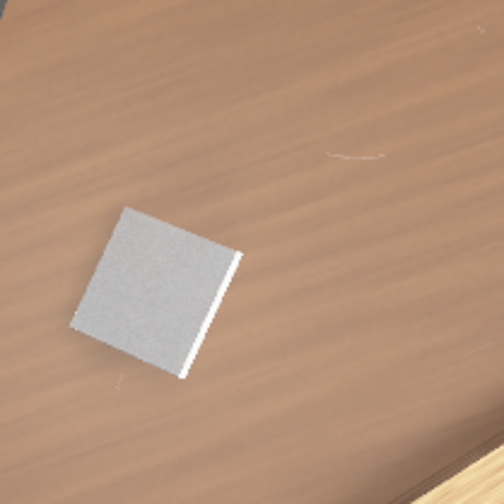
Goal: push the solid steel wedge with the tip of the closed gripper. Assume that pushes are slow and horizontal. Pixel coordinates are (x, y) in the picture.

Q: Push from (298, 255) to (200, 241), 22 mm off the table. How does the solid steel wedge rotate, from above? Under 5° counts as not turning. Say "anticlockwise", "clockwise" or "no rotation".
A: anticlockwise
